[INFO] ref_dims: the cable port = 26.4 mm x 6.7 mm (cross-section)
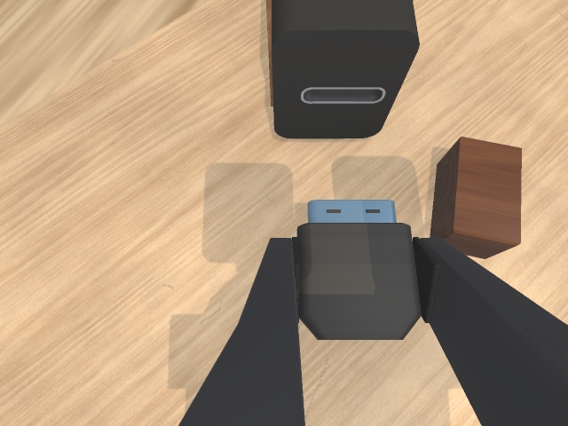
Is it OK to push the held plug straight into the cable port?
Yes. It's lined up and straight, so push it straight in.
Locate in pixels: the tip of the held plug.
[350, 203]
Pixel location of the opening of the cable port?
[342, 95]
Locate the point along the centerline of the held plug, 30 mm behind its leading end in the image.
[357, 305]
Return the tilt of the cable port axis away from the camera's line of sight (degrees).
53 degrees
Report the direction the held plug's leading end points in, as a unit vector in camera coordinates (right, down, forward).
[0.00, -0.94, 0.34]
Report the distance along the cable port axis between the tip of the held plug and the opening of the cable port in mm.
38.8 mm
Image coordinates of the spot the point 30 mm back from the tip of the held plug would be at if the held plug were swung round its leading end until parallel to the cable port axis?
[357, 305]
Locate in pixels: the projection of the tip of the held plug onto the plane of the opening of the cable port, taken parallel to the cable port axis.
[342, 95]
